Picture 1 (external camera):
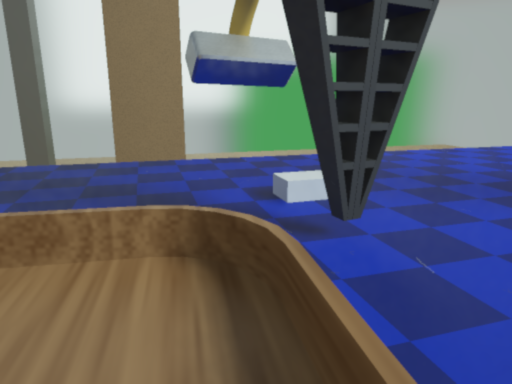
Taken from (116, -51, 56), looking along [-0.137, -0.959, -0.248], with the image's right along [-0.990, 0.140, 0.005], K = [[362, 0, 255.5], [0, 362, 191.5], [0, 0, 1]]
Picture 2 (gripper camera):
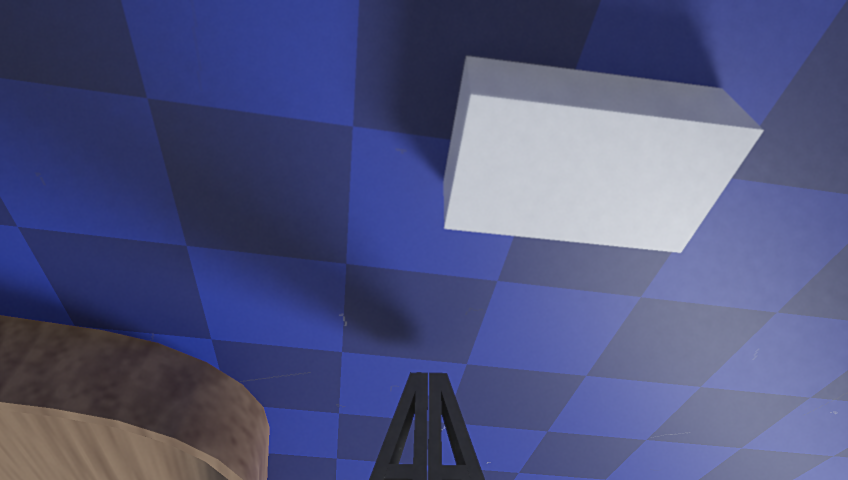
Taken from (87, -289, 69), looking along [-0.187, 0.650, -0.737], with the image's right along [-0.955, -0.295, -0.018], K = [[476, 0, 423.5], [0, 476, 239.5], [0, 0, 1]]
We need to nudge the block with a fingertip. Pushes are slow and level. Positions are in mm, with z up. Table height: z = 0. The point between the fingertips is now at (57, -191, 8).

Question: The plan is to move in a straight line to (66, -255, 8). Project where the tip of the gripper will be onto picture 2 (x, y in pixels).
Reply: (502, 156)

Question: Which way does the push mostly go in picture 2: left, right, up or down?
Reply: up

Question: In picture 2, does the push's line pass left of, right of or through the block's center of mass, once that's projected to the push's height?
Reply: Left of it

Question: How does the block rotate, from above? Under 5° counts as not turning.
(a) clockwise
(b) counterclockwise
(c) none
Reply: a

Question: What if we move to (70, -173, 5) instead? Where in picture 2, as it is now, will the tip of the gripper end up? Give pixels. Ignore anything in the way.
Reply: (364, 395)

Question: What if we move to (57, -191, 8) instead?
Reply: (428, 382)

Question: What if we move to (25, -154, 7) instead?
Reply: (491, 458)
